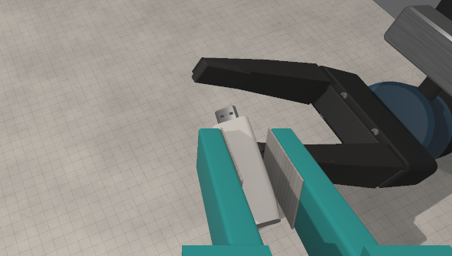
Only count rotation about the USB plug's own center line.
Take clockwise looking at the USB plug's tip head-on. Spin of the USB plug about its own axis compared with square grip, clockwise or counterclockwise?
clockwise
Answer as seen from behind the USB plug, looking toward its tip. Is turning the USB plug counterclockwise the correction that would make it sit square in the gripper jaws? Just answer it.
no
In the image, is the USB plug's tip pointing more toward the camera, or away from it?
away
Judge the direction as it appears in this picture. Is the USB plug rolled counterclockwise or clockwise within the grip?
counterclockwise
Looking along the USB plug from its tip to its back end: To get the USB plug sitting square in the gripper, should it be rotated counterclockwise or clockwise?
counterclockwise
